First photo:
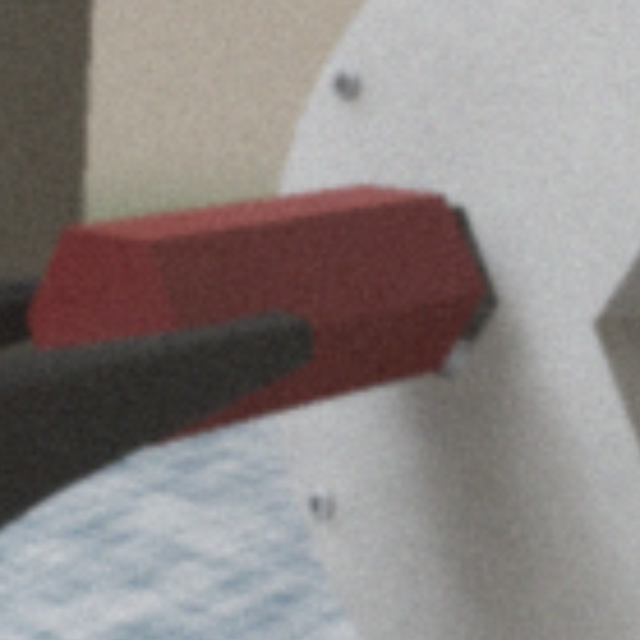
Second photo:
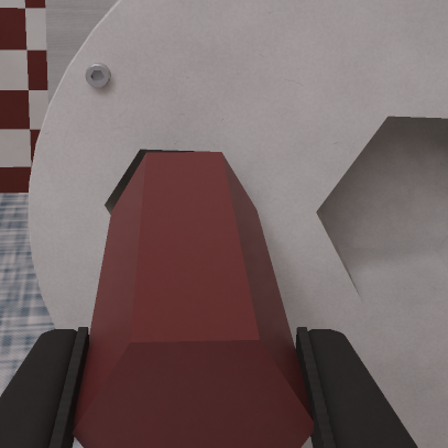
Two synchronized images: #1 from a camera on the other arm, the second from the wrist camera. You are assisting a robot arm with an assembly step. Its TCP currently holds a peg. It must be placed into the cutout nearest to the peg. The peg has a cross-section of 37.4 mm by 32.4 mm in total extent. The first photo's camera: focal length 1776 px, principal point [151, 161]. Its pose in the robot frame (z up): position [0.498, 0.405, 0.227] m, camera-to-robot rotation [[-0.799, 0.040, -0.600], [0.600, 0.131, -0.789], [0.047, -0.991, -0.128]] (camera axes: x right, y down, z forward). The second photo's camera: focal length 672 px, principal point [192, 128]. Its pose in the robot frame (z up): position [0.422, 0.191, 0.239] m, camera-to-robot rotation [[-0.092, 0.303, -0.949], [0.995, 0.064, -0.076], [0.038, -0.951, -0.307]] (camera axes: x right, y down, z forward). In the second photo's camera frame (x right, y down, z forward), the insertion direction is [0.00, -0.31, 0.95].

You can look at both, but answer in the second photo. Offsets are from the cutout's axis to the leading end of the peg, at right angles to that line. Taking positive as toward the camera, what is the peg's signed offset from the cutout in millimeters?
+3.0 mm
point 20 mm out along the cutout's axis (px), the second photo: [172, 242]
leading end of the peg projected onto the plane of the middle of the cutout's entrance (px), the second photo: [184, 197]
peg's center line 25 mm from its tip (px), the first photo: [312, 293]
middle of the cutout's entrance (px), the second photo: [174, 207]
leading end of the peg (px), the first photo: [401, 275]
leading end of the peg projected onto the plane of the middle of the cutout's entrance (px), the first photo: [431, 271]
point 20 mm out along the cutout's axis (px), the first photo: [348, 295]
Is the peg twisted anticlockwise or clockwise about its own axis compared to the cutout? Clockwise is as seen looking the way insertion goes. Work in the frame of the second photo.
anticlockwise
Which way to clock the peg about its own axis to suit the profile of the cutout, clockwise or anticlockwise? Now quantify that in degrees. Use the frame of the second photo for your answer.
2 deg clockwise
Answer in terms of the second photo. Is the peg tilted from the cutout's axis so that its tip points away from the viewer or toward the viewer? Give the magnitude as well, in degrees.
1 deg toward
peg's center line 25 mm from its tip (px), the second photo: [186, 261]
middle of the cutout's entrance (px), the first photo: [418, 284]
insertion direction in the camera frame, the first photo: [0.74, -0.05, 0.67]
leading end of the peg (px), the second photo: [184, 210]
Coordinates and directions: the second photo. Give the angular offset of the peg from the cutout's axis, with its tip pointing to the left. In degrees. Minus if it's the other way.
2
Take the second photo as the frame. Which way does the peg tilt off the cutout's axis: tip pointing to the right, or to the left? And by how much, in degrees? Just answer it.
2 deg left
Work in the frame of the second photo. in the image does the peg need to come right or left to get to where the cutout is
left
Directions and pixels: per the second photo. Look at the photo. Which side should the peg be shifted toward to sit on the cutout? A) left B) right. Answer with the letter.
A
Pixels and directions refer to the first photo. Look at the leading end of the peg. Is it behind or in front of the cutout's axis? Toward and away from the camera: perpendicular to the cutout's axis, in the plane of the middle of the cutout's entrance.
in front
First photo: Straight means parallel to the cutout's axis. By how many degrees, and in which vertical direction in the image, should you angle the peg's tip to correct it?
2° down
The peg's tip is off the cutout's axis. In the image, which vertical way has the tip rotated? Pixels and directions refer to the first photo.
Up
